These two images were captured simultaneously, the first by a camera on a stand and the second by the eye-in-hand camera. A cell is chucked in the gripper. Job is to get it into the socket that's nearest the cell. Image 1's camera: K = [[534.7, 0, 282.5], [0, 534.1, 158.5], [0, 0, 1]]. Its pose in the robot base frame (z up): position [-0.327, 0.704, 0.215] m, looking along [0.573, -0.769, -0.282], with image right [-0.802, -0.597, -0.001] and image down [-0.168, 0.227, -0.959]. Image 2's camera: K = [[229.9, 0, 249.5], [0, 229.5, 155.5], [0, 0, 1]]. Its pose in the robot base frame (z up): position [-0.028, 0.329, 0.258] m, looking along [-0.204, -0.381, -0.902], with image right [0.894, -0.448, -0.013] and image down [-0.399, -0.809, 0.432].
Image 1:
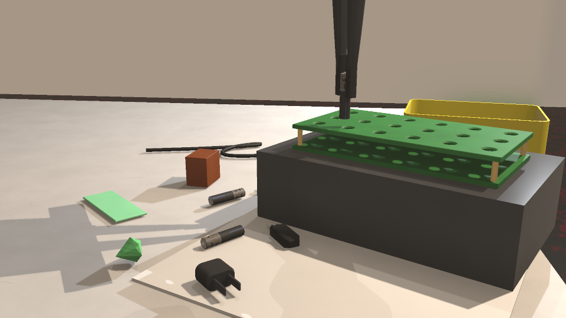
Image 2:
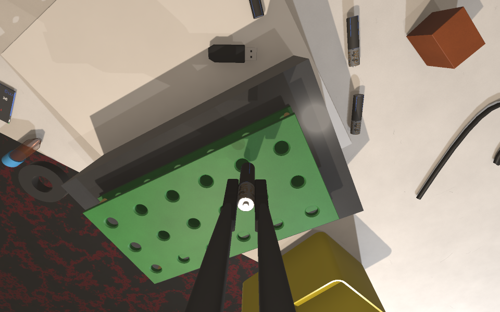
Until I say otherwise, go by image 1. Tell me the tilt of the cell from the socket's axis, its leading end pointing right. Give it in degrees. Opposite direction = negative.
0

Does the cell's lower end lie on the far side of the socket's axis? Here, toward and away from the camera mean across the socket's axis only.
yes

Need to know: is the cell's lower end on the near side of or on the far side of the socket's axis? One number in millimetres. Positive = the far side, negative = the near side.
2.7

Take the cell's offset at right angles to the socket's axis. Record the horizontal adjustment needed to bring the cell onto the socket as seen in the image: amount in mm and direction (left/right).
4.1 mm right

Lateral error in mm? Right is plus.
-4.1 mm
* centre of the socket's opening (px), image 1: (348, 127)
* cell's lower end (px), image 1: (344, 118)
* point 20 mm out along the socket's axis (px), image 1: (349, 107)
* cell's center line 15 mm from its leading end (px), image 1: (344, 103)
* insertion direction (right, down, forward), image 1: [0.00, 0.96, 0.28]
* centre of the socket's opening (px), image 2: (242, 165)
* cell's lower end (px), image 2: (247, 168)
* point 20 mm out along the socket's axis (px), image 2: (241, 178)
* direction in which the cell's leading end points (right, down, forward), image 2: [0.02, -0.43, 0.90]
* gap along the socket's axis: 8.4 mm
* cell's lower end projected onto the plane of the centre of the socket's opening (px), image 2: (248, 163)
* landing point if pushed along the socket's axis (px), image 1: (344, 126)

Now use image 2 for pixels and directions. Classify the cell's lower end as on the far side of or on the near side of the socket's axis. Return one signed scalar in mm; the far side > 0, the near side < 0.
-2.2

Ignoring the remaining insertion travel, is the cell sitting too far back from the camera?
No.
